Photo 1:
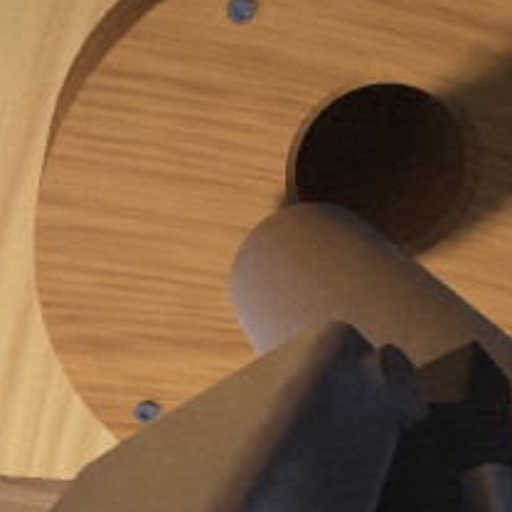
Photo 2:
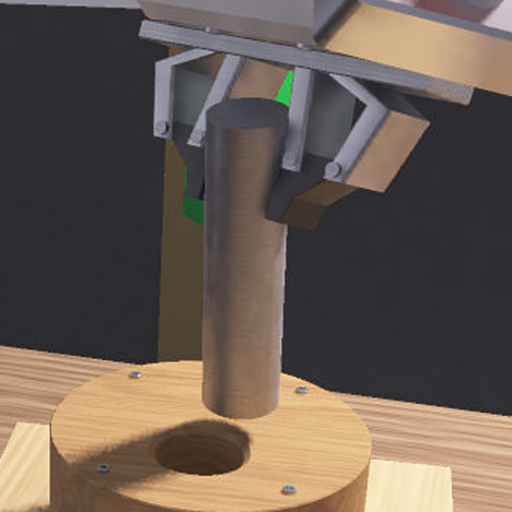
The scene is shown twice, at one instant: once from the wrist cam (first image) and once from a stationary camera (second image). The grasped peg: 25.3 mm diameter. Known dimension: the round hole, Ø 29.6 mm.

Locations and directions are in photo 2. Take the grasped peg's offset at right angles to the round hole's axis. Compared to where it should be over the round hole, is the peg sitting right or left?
right

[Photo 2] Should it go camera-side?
Yes.

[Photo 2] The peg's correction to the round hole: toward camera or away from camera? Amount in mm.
Toward camera, 16.3 mm.

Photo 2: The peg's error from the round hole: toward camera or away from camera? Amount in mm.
Away from camera, 16.3 mm.

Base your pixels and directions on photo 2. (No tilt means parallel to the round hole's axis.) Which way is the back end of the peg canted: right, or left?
It's canted left.

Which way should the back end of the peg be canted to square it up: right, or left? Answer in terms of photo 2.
It should be canted right.

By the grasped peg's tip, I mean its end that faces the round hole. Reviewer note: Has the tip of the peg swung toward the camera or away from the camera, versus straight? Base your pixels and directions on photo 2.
The tip has swung 6° away from the camera.
